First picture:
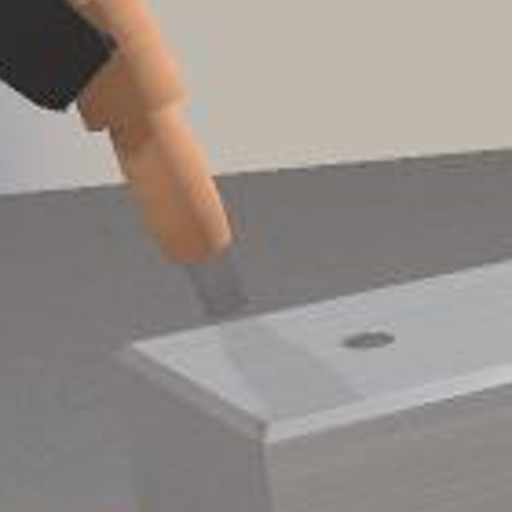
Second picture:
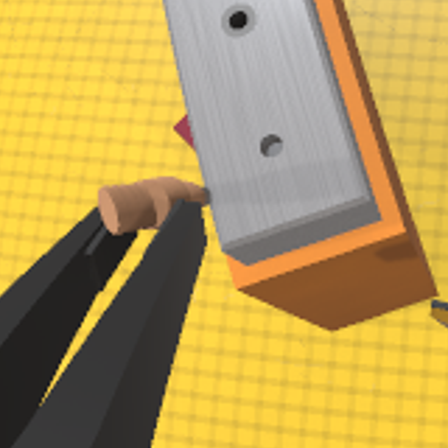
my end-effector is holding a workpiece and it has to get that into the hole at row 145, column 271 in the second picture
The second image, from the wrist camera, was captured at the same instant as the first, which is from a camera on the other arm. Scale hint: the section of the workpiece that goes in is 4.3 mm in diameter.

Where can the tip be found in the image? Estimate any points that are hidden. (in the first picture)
(228, 309)

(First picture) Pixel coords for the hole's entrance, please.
(367, 340)

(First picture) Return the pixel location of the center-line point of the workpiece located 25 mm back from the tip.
(110, 51)

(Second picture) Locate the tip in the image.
(202, 196)

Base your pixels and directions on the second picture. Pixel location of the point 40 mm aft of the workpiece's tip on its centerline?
(122, 208)

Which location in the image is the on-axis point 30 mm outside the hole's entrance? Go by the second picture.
(230, 96)

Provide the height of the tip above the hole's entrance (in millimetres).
0.7 mm

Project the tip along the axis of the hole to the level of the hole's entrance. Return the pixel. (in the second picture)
(203, 197)

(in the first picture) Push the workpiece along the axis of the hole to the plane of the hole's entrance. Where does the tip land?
(229, 316)

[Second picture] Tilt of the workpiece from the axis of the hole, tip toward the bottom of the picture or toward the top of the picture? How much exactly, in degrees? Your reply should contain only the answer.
up, 16 degrees

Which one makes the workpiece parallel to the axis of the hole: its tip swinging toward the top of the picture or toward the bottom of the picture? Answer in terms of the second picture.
down

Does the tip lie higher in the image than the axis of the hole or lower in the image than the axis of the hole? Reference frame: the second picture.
lower

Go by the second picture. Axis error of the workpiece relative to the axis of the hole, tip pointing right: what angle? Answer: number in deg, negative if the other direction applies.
0

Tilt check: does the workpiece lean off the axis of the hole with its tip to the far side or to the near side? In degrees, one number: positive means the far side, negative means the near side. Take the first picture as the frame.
+1

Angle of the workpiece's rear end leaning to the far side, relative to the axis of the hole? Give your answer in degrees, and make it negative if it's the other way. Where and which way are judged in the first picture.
-1
